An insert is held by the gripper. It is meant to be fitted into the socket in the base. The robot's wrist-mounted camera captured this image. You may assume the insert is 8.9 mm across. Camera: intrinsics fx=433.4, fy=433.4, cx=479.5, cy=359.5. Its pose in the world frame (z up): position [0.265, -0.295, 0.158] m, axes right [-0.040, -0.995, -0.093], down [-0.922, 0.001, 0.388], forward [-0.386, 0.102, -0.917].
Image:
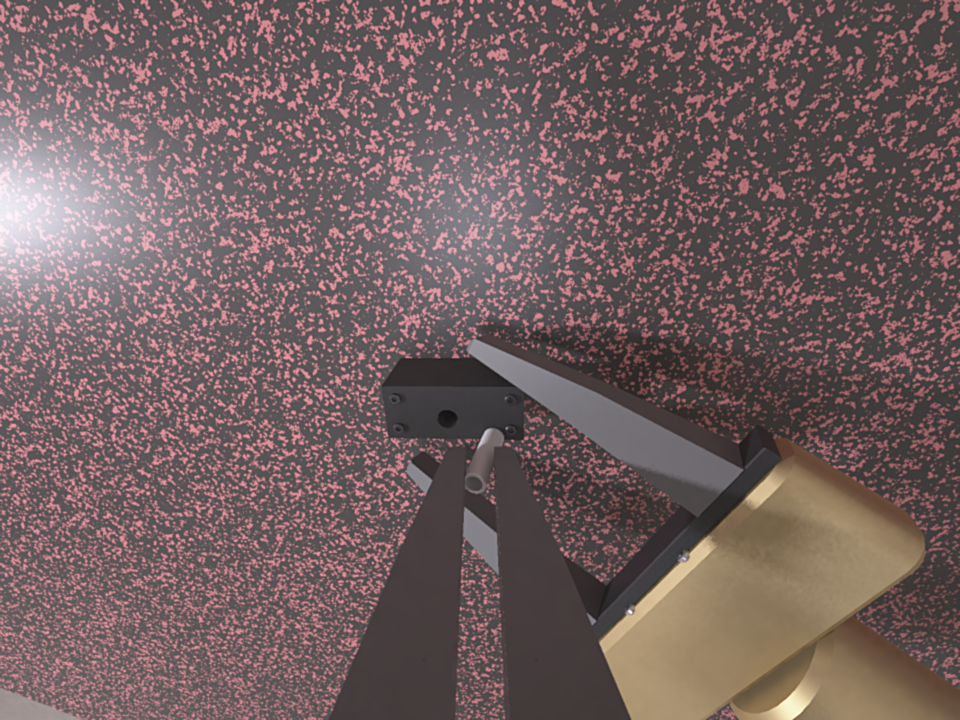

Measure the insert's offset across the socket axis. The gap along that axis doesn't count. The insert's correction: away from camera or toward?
Toward the camera.
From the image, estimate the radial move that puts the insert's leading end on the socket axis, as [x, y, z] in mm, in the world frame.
[8.2, 19.6, 0.0]
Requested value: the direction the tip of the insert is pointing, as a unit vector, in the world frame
[0.00, -0.16, -0.99]
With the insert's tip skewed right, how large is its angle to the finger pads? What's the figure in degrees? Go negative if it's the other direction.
14.9
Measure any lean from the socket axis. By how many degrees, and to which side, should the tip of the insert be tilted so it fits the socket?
9.3° to the left
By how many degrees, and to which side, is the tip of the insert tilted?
9.3° to the right
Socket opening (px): (447, 419)
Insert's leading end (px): (493, 437)
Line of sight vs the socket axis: 32.1 deg
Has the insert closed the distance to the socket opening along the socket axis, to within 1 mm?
Yes
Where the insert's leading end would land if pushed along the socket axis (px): (493, 436)
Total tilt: 9.5 deg
